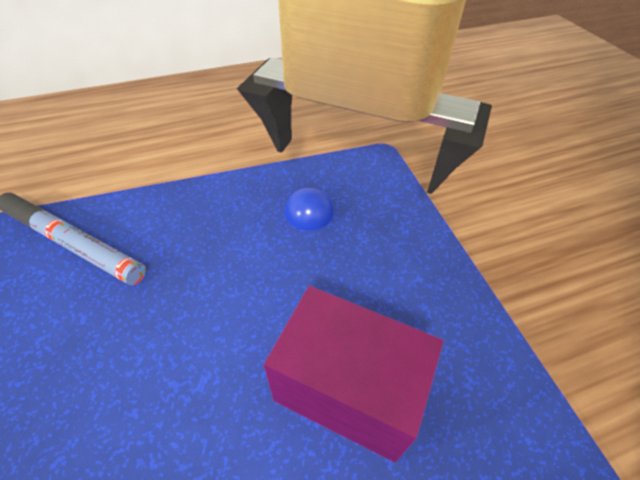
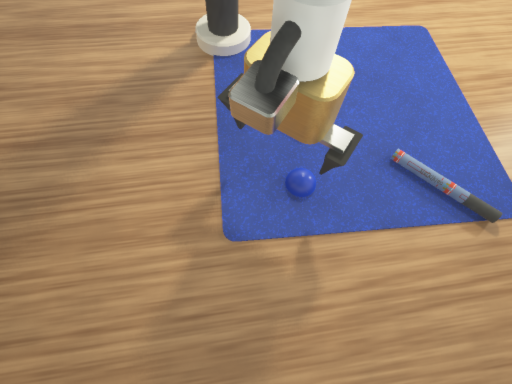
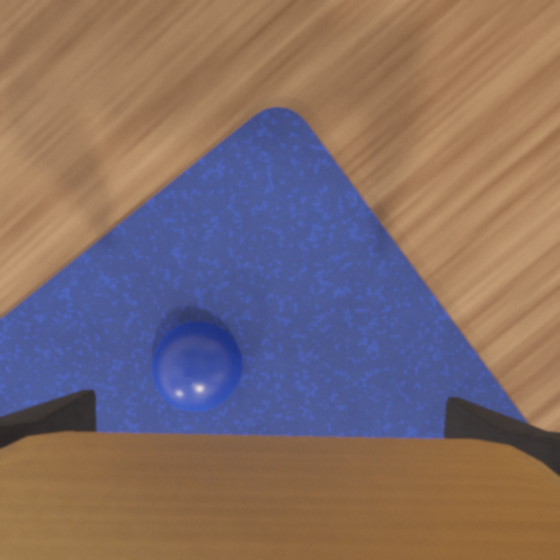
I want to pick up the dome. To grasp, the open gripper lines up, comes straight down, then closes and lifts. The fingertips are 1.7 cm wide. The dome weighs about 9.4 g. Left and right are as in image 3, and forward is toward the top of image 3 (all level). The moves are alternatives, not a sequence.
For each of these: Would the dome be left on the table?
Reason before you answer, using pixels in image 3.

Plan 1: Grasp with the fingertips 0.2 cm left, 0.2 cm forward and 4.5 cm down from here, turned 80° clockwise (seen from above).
Open fingertips: (247, 240) and (285, 478)
Their height above the table: 1.2 cm
Way in: clear.
Between the pads: nothing. They close 0.7 cm to the side of it.
Answer: Yes.

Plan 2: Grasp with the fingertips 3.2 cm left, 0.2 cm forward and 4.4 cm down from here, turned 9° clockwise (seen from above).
Open fingertips: (70, 342) and (317, 385)
Their height above the table: 1.3 cm
Way in: clear.
The fingers overlap it by 0.7 cm from their tips.
They meet a corner or a slope.
That's too steep for friction to hold.
Answer: Yes.
